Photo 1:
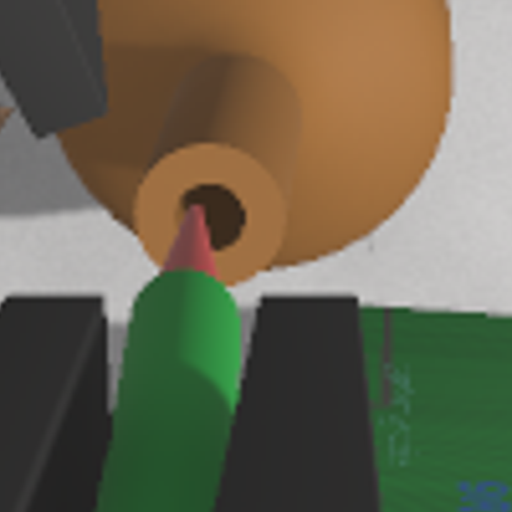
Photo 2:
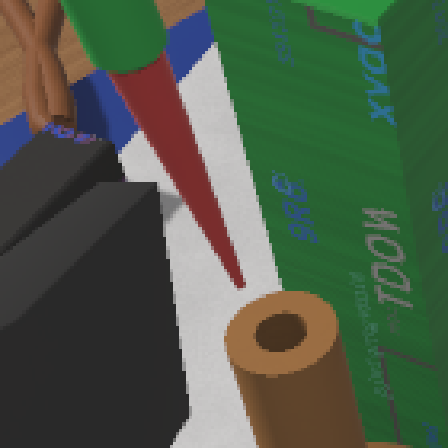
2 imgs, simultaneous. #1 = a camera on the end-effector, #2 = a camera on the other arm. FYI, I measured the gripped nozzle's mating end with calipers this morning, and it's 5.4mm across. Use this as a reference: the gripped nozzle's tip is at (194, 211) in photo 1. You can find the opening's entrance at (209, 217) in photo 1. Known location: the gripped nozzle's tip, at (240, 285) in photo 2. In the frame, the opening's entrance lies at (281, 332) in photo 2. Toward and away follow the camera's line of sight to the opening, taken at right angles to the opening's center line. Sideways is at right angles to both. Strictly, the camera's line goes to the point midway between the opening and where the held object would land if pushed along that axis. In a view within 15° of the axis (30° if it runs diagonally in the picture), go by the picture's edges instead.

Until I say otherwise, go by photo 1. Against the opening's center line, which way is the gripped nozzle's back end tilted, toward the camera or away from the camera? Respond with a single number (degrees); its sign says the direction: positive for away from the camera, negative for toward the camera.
-5
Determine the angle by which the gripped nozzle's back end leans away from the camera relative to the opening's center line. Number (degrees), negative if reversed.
-5
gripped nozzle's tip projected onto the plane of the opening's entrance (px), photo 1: (207, 169)
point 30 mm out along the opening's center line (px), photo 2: (225, 130)
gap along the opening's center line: 12 mm
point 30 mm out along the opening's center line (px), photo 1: (177, 340)
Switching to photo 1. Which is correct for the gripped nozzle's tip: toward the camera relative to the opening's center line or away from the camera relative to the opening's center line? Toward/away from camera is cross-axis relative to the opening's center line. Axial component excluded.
toward
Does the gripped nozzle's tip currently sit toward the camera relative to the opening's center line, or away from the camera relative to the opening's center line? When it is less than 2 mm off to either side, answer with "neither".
toward
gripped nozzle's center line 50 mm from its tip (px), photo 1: (177, 400)
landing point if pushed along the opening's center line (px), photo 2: (262, 358)
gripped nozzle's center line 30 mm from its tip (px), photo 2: (139, 69)
